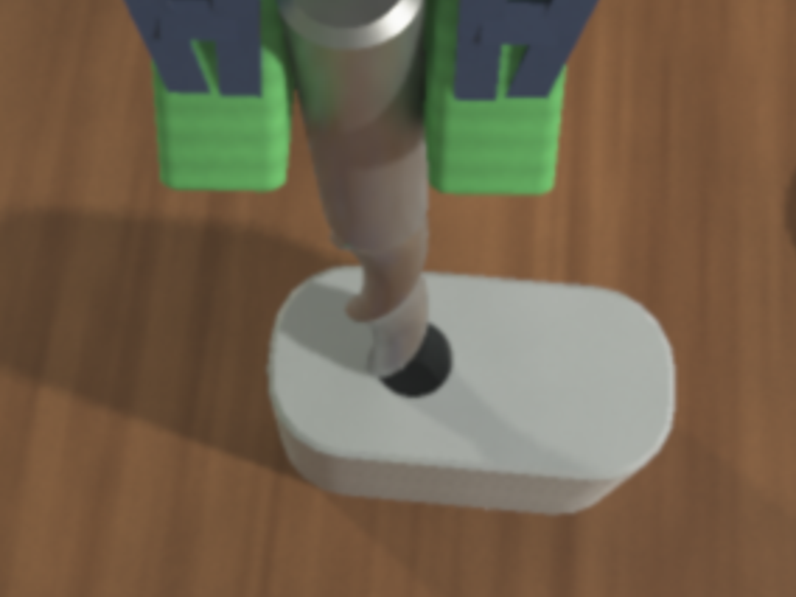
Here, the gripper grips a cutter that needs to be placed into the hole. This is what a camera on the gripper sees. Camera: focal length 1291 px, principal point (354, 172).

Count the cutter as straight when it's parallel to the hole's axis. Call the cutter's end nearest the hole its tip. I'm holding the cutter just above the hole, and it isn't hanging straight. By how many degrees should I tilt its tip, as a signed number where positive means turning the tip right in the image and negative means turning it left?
-3.5°

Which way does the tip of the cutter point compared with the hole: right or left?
Right

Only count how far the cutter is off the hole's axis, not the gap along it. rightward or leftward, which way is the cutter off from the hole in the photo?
leftward

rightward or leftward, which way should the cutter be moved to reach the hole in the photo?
rightward

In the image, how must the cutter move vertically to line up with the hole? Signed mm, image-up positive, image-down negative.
-2 mm
